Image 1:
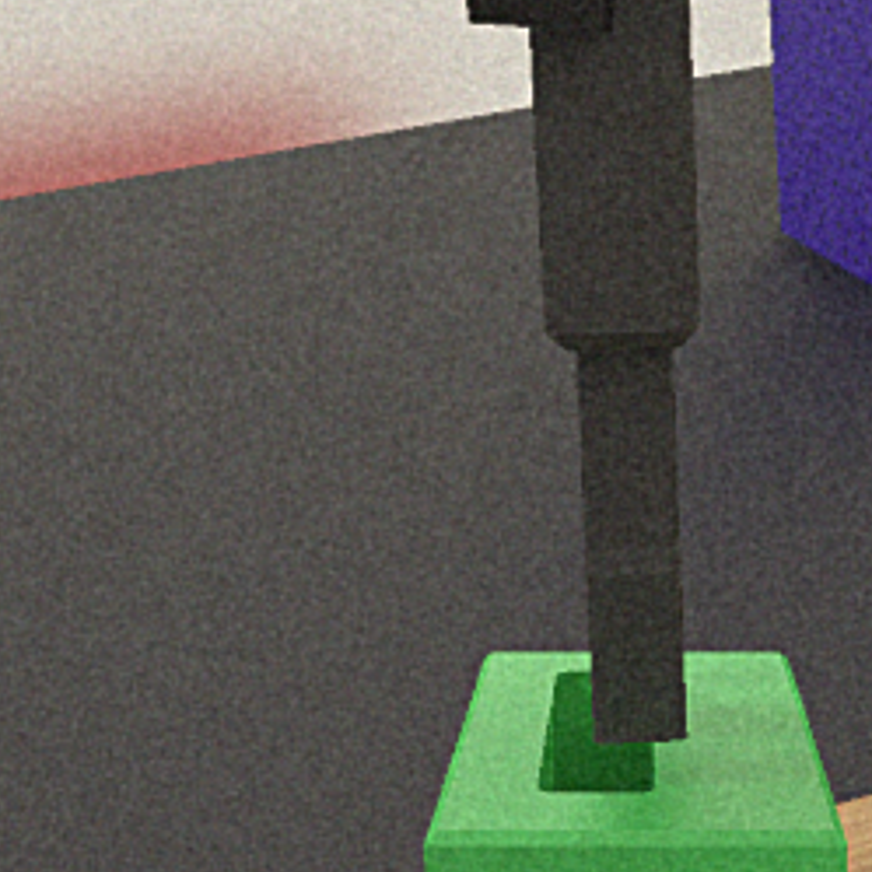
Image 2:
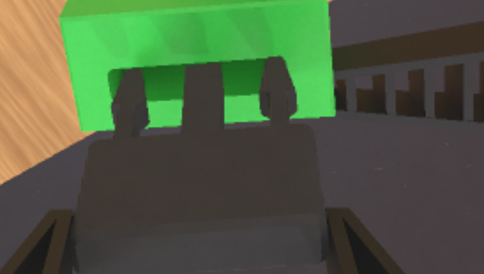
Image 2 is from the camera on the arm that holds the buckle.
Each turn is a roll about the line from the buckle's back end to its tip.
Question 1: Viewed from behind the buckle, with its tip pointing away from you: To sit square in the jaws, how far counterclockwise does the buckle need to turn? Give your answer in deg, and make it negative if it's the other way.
-6
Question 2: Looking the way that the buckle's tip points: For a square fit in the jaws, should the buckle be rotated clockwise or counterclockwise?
Clockwise
